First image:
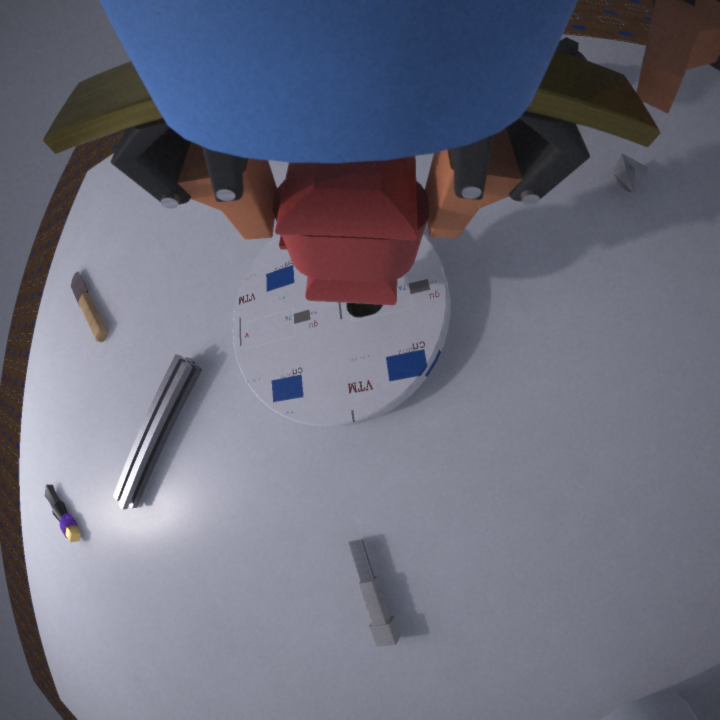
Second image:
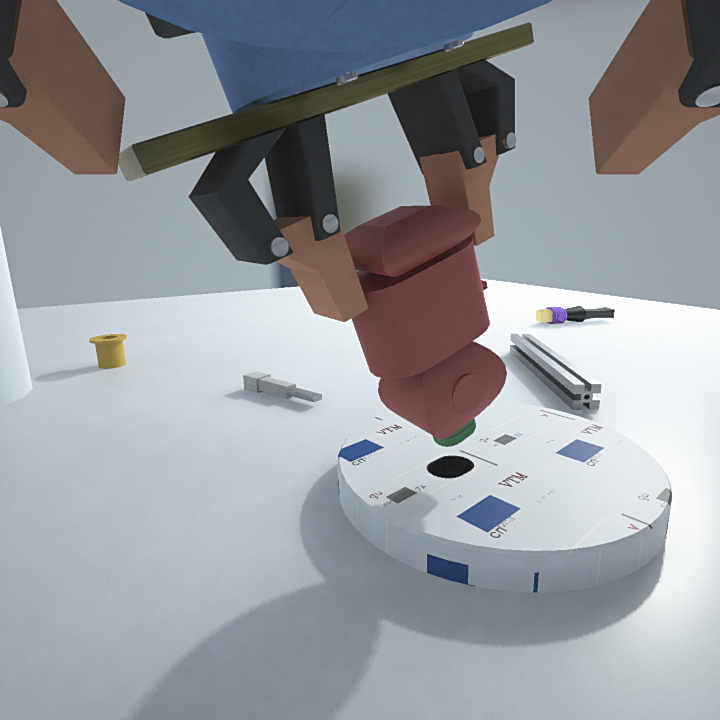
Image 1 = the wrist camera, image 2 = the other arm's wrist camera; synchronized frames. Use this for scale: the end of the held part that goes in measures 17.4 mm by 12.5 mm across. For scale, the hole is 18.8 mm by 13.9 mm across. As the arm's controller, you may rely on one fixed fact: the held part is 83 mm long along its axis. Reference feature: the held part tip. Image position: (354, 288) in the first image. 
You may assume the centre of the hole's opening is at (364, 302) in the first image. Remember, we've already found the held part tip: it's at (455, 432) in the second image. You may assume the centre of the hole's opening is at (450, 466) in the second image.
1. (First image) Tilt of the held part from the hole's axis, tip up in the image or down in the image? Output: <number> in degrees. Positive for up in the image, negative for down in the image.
0
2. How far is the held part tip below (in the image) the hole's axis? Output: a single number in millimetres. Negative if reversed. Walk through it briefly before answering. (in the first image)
Tip at (354, 288), hole at (364, 302)
Gap along the axis ≈ 14.4 mm
Pushed straight in, it lands at (364, 299)
Its miss has a component of 3.2 px up in the image
Scale that way ≈ 1.88 px/mm
Offset = 3.2 / 1.88 = 1.7 mm
So: -1.7
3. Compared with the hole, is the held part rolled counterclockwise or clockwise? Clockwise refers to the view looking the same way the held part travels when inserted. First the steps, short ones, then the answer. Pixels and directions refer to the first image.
Across its tip, its midline runs from (336, 287) to (371, 289)
Matched to the hole, that would run from (336, 291) to (371, 286)
So it's rolled about 11° clockwise
So: clockwise
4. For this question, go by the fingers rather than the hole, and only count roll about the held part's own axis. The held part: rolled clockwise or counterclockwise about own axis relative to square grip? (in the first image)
clockwise
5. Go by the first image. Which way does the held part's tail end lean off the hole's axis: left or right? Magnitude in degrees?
right, 20 degrees
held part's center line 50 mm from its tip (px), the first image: (351, 232)
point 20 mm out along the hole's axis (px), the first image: (350, 287)
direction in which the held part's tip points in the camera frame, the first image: [0.00, 0.20, 0.98]
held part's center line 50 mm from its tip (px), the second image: (421, 313)
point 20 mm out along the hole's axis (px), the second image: (451, 417)
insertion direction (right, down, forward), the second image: [0.02, 0.97, 0.25]
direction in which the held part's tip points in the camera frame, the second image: [0.29, 0.85, 0.43]
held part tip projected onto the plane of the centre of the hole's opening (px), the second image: (454, 467)
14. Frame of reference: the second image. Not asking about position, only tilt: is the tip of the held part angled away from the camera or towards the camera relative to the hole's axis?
away
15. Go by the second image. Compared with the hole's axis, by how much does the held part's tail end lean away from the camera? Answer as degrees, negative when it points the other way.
-15
